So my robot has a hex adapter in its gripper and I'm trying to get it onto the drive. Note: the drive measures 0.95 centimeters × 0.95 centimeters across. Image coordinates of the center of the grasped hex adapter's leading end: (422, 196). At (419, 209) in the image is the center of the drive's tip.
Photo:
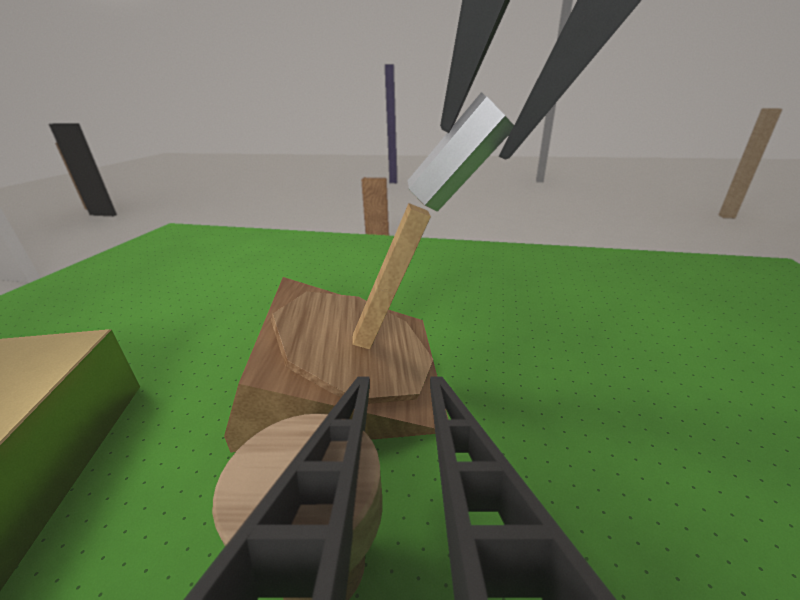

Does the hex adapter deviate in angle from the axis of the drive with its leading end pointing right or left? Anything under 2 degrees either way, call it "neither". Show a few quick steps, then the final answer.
Leading end at (422, 196)
30 mm back along its center line: (471, 140)
If it were straight, that would be at (452, 127)
The difference has a component of 22.6 px right
At about 2.48 px/mm, that's 22.6 / 2.48 = 9.1 mm
Its tail end leans asin(9.1 / 30) = 18° that way, so its leading end points left
Answer: Left

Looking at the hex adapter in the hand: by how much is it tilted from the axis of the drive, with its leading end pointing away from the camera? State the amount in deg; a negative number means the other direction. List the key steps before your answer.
If it were straight, the hex adapter would be seen about 80° from end-on
It's seen about 76° from end-on
Its tail end leans 80 - 76 = 4° closer to the camera, so its leading end points farther from the camera
Answer: 4

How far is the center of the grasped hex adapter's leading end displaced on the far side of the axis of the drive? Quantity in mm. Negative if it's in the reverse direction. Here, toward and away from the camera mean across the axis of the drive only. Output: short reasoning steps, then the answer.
Leading end at (422, 196), drive at (419, 209)
Gap along the axis ≈ 4.2 mm
Pushed straight on, it lands at (418, 205)
Its miss has a component of 3.5 px farther from the camera
Scale that way ≈ 0.48 px/mm
Offset = 3.5 / 0.48 = 7.3 mm
Answer: 7.3
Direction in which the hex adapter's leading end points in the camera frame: [-0.63, 0.62, 0.46]
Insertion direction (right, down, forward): [-0.38, 0.82, 0.43]
